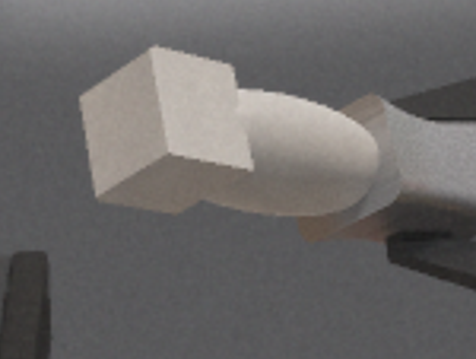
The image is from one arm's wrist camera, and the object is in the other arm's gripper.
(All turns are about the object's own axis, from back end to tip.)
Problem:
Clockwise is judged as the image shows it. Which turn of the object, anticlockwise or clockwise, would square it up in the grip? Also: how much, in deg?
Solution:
Clockwise, 10°
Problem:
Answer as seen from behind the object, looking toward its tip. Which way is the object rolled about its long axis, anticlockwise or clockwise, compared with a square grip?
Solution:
Clockwise
